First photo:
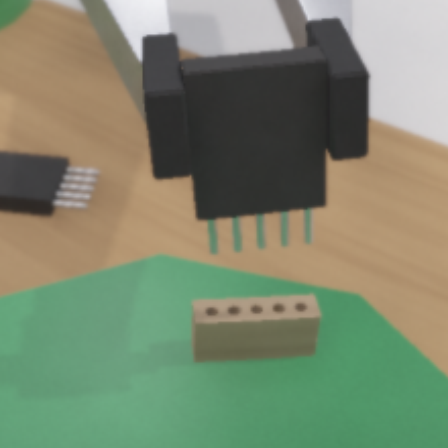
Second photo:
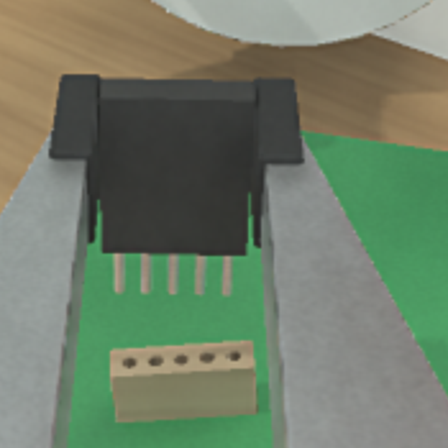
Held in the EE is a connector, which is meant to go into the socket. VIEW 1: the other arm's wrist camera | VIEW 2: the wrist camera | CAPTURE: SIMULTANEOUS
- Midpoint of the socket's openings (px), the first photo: (256, 308)
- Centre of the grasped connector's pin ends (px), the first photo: (261, 246)
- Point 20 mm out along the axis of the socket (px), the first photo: (266, 202)
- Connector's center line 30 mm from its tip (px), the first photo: (253, 65)
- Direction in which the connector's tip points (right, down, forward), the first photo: [0.05, 0.89, 0.45]
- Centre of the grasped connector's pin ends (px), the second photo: (173, 291)
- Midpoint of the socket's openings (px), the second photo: (181, 358)
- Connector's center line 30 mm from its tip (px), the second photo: (176, 94)
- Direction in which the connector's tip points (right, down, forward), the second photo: [0.01, 0.86, 0.52]
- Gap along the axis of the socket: 12 mm
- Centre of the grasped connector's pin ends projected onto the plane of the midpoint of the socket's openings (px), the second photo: (181, 359)
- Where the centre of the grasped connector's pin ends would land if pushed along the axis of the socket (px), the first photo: (256, 307)
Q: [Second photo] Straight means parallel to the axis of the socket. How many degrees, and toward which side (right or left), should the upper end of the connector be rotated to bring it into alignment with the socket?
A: 6° to the left
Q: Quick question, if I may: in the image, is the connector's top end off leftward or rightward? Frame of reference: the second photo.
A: It is off 6° rightward.
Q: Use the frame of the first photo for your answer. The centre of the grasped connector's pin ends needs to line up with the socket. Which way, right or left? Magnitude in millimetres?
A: 0 mm
